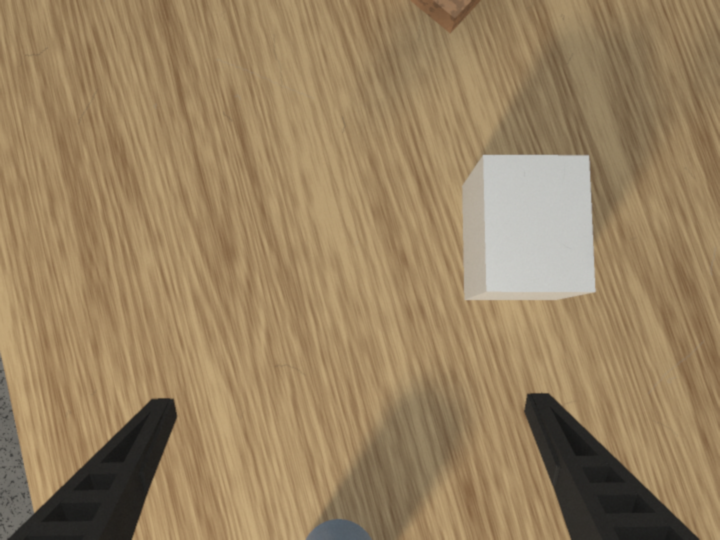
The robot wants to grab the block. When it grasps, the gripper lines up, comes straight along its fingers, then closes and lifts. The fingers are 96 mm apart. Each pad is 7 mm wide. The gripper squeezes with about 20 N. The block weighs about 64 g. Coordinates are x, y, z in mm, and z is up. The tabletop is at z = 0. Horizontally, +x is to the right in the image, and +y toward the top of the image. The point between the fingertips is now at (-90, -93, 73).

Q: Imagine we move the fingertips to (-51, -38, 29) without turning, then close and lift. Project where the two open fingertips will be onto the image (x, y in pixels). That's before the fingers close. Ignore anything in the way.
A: (328, 238) and (592, 235)

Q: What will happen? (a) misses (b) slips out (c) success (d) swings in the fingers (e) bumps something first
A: c

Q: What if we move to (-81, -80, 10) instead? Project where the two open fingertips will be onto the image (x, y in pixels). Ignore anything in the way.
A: (251, 352) and (500, 348)

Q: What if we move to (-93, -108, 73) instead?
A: (160, 464) and (514, 459)

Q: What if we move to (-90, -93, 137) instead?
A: (51, 453) and (638, 444)

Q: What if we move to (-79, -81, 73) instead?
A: (216, 361) and (561, 356)

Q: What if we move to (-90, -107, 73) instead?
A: (174, 460) and (527, 455)

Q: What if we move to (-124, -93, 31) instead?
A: (114, 393) and (390, 389)

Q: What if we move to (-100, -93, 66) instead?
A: (147, 404) and (481, 399)
